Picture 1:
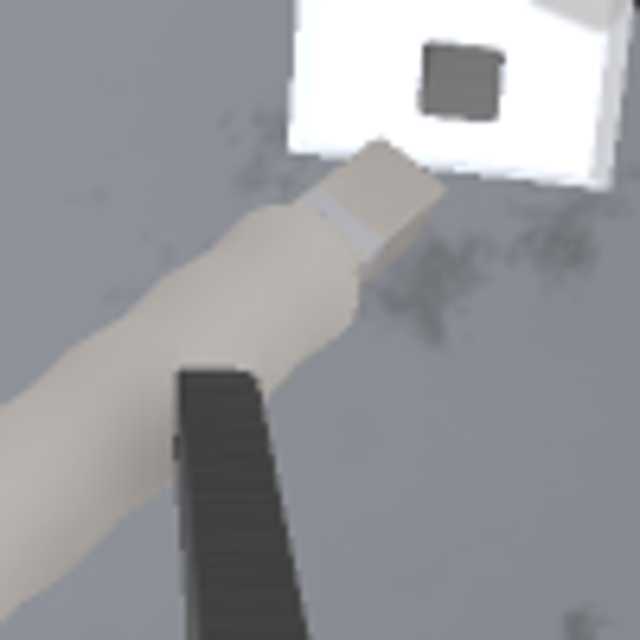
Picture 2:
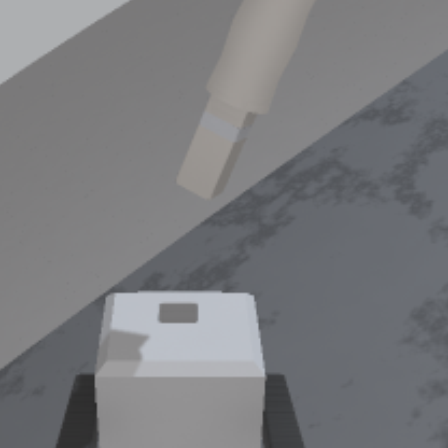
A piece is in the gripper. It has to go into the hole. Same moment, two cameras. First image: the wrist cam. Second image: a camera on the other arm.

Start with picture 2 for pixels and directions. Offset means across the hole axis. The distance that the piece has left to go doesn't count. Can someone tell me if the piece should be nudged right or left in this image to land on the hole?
It should be nudged left.
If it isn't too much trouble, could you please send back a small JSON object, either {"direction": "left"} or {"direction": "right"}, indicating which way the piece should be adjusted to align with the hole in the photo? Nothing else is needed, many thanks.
{"direction": "left"}
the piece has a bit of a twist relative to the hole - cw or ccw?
cw
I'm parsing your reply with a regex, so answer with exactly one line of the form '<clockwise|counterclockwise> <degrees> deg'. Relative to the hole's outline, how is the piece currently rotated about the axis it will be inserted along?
clockwise 25 deg
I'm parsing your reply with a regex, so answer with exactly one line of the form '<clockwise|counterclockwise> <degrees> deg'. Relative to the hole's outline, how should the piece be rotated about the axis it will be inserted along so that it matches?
counterclockwise 25 deg
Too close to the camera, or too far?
Too close.
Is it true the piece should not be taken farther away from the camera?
No
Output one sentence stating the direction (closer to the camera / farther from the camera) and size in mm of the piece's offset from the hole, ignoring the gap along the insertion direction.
The piece is 1.2 mm closer to the camera.
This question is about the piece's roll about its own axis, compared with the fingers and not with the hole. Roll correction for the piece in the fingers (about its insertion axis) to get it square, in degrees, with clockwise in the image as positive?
-25°
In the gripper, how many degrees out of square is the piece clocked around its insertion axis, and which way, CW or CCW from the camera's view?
25° CW
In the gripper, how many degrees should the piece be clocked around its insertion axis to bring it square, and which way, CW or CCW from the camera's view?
25° CCW
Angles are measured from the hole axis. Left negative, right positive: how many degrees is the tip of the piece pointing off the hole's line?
-21°
